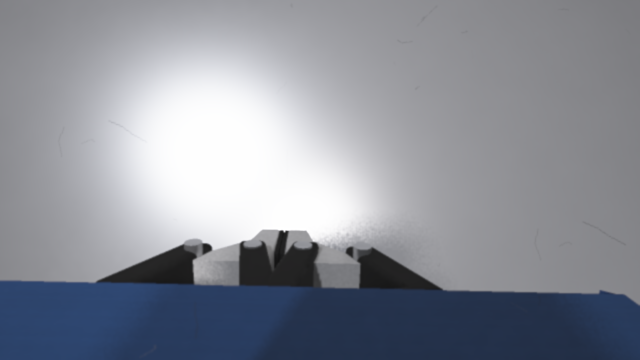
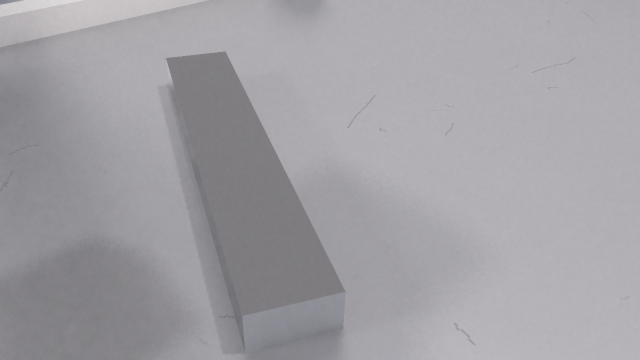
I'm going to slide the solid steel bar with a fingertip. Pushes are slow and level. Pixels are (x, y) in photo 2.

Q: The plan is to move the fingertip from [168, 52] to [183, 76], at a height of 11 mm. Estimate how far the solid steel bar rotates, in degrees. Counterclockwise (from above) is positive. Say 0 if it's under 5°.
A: 0
